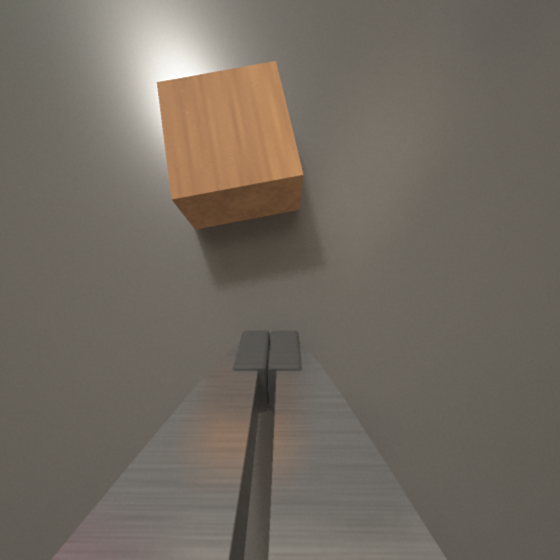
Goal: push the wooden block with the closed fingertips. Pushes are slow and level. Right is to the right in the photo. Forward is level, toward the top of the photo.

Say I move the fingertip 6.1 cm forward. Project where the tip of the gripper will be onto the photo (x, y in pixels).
(272, 167)

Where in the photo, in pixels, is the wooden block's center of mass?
(232, 150)

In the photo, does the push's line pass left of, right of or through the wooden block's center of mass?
Right of it

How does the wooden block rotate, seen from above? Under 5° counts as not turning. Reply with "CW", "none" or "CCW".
CCW

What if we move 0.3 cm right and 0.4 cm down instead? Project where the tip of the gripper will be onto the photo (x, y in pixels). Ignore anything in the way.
(280, 349)

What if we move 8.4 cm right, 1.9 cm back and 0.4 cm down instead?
(556, 416)

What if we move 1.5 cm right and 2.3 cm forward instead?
(318, 276)

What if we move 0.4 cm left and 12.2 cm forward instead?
(262, 29)

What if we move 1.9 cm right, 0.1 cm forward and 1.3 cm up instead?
(343, 348)
